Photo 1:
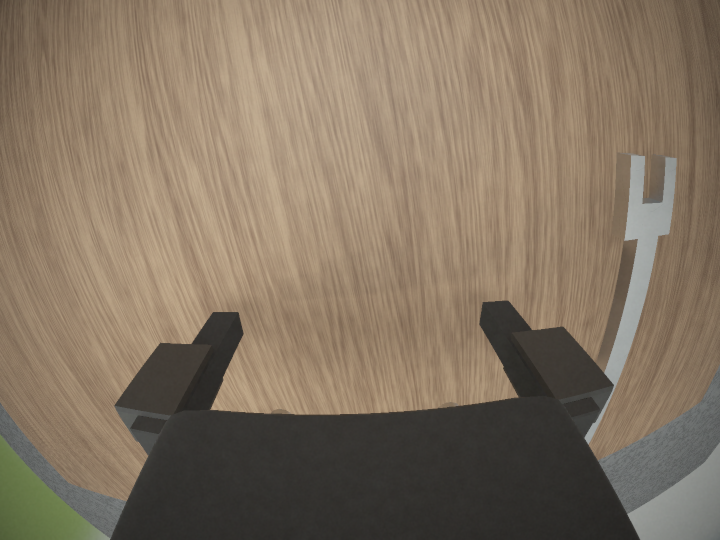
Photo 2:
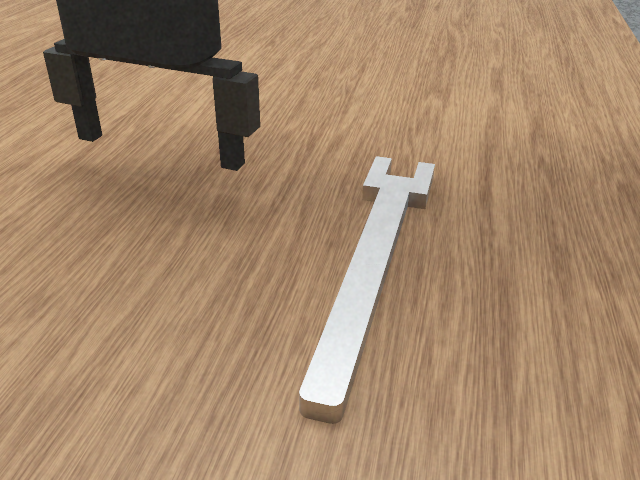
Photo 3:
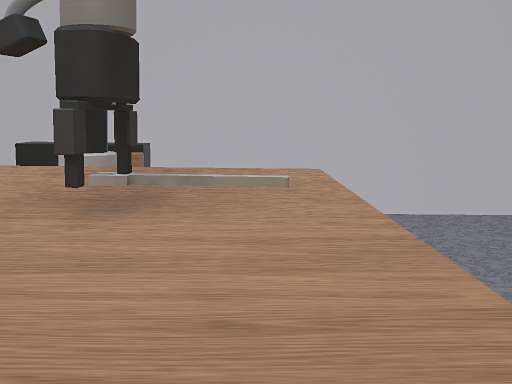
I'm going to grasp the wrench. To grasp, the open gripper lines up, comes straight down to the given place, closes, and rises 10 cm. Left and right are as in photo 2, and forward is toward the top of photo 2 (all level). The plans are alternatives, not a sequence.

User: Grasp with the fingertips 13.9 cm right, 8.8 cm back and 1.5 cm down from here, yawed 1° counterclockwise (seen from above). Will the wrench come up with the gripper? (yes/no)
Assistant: yes

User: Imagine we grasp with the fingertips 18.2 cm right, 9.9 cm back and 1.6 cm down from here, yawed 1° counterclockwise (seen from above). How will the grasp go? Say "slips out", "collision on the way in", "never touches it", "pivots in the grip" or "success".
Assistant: collision on the way in

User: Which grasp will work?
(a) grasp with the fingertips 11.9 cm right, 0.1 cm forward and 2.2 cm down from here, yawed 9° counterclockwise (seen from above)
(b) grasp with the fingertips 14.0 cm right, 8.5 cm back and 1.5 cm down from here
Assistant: (b)

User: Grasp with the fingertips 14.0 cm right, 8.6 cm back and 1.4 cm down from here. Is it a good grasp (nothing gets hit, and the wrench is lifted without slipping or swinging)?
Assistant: Yes

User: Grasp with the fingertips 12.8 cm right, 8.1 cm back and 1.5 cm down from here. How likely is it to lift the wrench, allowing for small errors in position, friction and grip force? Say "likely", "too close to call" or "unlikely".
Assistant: likely

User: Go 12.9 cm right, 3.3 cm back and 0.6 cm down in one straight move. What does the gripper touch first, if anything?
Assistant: Nothing

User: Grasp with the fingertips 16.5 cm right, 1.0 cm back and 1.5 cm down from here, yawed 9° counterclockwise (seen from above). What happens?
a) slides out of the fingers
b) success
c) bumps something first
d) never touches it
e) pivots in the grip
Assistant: e
